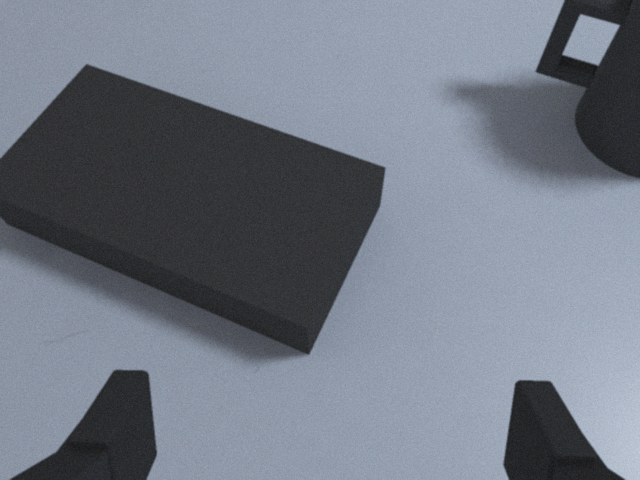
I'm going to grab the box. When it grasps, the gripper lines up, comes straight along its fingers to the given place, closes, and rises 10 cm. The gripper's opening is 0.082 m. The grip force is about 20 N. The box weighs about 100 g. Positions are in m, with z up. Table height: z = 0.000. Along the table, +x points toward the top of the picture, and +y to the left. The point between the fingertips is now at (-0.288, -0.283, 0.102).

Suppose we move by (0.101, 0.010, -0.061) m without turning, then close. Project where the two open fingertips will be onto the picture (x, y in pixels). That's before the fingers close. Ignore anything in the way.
(202, 201) and (402, 204)

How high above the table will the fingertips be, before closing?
0.041 m

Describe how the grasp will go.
The fingers miss it, and close on air.

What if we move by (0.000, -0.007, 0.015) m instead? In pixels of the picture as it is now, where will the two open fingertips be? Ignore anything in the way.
(166, 396) and (560, 407)

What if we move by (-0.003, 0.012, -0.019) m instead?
(124, 446) and (442, 455)
